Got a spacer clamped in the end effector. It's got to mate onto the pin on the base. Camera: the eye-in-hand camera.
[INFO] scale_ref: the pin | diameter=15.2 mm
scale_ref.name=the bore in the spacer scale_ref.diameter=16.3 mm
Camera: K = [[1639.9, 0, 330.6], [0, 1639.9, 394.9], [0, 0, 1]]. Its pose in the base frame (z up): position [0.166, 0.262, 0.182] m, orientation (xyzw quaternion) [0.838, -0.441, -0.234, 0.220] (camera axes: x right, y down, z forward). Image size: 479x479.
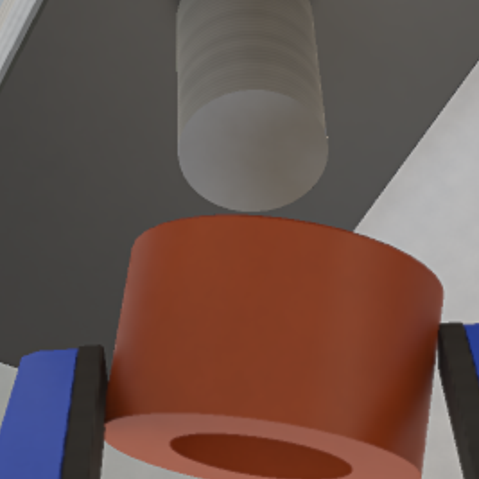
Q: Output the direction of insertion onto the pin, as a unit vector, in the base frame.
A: [0.00, 0.31, -0.95]
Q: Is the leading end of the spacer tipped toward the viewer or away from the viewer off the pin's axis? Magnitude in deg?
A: 30° toward
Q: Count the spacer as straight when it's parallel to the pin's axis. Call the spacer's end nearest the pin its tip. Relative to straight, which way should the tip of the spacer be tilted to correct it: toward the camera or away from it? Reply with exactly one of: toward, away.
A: away
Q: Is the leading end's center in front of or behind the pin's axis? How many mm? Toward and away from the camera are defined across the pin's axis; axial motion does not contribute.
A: 2.9 mm in front
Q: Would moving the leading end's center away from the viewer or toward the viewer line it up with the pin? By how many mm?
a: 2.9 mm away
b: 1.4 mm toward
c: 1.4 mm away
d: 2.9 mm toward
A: a
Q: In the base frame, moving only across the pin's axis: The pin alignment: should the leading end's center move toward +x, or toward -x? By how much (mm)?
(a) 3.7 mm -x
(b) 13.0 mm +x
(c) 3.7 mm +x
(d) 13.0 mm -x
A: a
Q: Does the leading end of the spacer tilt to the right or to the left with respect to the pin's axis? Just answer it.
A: Right
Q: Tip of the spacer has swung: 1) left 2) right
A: 2
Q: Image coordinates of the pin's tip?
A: (253,152)
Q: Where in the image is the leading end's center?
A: (288,273)
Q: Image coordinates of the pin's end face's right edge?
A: (328,147)
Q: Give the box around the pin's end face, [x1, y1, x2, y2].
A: [178, 89, 327, 211]
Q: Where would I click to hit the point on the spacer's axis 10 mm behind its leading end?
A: (272,378)
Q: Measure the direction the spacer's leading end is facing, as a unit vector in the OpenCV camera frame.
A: [0.13, -0.96, 0.25]
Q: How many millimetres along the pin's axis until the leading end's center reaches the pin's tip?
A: 22.2 mm
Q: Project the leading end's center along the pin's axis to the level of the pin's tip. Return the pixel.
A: (276,127)
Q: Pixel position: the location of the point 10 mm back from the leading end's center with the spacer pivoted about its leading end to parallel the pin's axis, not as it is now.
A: (294,349)
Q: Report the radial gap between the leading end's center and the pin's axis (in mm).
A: 3.8
